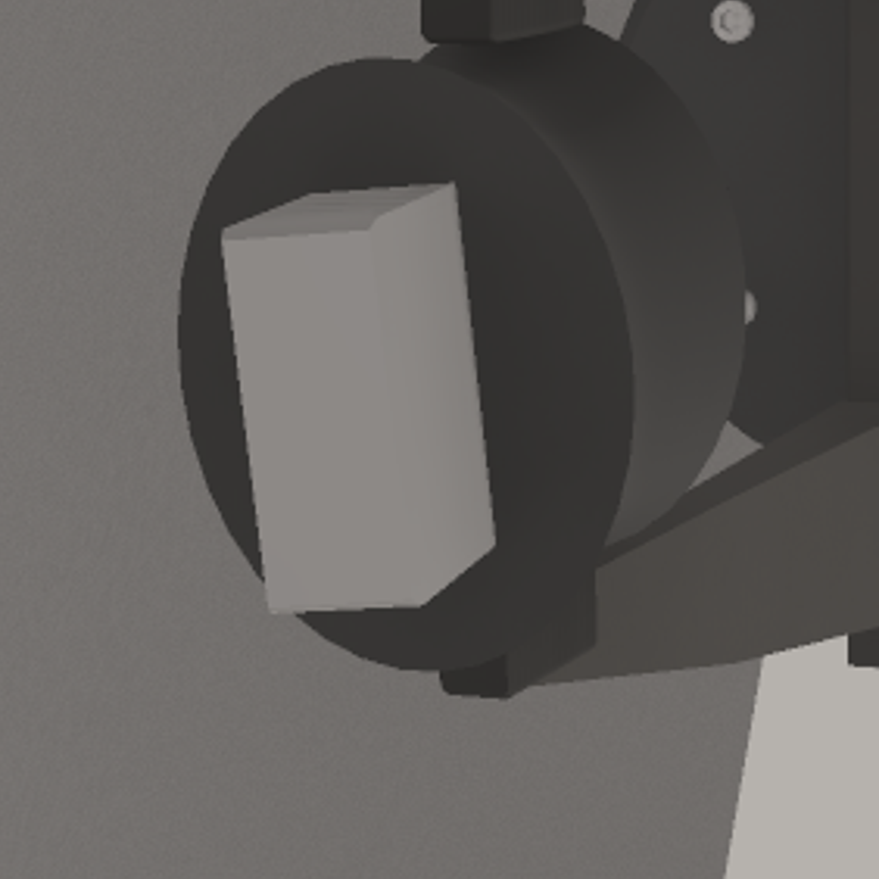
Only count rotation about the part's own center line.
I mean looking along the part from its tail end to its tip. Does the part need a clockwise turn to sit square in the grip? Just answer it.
no
